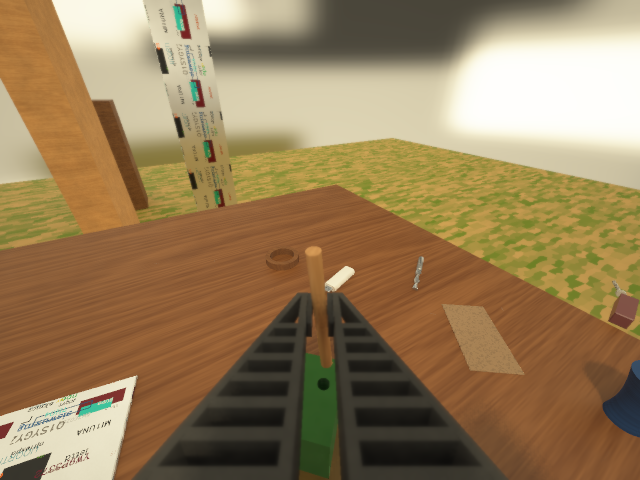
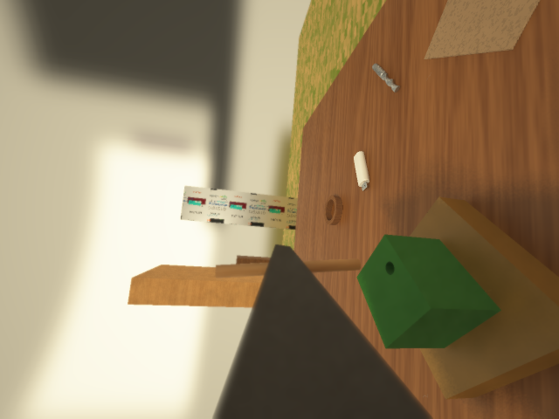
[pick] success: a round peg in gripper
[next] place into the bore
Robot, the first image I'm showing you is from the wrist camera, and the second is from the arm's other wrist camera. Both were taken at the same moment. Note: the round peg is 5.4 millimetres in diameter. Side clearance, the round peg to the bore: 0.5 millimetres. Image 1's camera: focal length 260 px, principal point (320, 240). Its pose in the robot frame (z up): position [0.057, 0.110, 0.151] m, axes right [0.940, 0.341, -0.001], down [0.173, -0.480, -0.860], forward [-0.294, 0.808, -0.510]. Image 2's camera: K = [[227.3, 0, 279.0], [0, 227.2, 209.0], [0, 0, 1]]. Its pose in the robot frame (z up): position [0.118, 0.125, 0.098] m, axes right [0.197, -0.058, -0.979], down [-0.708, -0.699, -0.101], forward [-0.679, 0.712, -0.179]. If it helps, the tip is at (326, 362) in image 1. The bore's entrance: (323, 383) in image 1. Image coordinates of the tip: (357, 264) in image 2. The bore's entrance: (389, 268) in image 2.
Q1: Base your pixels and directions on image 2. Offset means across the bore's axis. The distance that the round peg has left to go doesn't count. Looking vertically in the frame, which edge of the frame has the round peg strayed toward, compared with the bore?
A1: The top edge
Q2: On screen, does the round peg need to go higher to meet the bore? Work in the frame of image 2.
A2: No
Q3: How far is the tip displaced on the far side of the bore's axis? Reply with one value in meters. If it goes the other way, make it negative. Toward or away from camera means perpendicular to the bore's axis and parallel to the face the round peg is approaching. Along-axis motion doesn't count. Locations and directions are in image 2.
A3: -0.0011
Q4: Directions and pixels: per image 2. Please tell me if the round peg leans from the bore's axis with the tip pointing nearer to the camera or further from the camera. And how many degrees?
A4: 0°
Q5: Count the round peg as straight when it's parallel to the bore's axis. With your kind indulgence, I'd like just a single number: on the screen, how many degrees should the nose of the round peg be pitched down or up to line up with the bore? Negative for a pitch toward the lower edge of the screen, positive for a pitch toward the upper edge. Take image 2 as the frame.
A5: -6°
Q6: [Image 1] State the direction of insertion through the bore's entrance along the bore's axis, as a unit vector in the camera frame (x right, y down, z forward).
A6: [0.00, 0.86, 0.51]
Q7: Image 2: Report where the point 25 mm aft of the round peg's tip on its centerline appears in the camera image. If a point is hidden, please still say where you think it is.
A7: (307, 266)
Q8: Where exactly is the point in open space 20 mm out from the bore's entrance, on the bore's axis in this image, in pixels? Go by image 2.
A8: (352, 265)
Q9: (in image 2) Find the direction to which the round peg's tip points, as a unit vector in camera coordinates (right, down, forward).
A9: [0.98, 0.00, 0.20]
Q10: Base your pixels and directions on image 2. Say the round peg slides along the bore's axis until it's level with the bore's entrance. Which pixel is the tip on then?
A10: (391, 266)
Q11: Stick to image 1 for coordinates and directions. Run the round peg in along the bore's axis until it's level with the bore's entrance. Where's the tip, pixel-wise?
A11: (326, 384)
